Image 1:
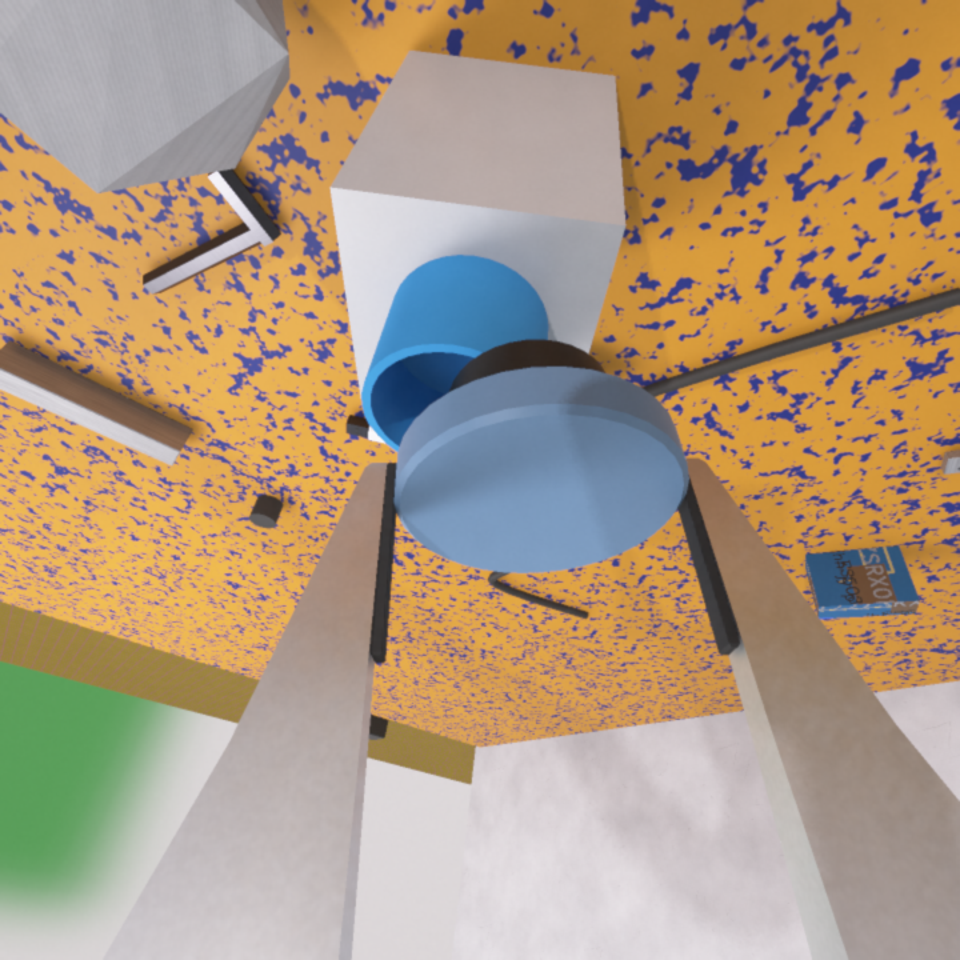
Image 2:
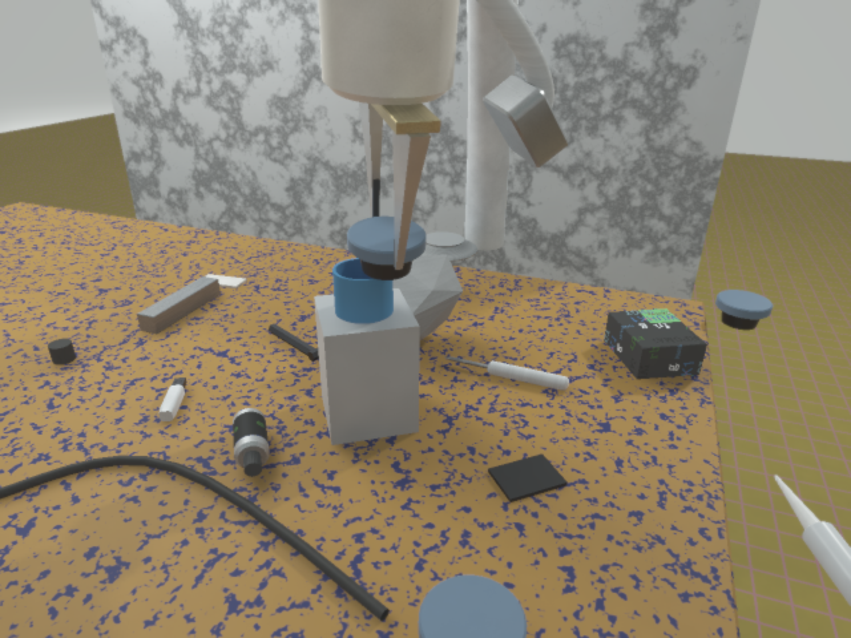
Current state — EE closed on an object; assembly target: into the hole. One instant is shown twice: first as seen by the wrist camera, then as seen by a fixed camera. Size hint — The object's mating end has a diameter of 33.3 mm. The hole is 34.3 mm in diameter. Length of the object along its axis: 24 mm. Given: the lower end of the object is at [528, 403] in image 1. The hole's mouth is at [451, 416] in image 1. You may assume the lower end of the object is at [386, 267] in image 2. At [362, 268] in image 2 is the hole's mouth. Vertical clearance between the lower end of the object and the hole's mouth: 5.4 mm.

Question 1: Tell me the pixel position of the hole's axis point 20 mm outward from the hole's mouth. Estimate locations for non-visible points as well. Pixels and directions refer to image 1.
[435, 493]
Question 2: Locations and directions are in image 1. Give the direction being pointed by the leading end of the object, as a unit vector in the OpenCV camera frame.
[-0.03, -0.81, 0.59]
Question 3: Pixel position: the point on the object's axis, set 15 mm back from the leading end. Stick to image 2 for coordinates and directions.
[386, 245]
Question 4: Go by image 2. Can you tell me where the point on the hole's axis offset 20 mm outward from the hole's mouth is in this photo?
[361, 238]
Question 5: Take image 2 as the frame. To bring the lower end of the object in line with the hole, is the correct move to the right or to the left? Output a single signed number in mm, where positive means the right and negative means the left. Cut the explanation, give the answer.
-14.6
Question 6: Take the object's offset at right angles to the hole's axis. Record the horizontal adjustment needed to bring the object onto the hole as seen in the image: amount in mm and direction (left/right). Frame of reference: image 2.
14.6 mm left
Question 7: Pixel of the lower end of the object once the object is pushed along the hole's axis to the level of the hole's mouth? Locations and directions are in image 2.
[386, 275]
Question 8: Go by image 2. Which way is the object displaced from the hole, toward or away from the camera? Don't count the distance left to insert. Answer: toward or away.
toward
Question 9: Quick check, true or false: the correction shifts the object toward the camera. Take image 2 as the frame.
False
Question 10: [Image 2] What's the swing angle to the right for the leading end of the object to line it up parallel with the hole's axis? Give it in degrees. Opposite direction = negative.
1.4
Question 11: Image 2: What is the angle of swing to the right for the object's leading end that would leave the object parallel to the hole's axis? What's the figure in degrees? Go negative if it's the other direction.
1.4
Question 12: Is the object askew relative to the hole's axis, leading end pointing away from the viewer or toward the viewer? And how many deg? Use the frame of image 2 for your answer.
8.3° away
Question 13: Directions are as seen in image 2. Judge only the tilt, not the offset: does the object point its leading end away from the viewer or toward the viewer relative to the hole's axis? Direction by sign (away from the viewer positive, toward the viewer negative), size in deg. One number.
8.3
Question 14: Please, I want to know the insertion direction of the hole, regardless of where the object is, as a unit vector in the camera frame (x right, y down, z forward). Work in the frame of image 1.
[0.12, -0.79, 0.60]
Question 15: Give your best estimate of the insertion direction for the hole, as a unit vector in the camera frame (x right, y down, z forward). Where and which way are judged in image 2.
[-0.01, 0.89, 0.45]
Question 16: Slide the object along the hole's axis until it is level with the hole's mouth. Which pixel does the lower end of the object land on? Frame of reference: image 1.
[530, 383]
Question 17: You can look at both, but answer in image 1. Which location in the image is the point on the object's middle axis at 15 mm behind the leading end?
[535, 467]
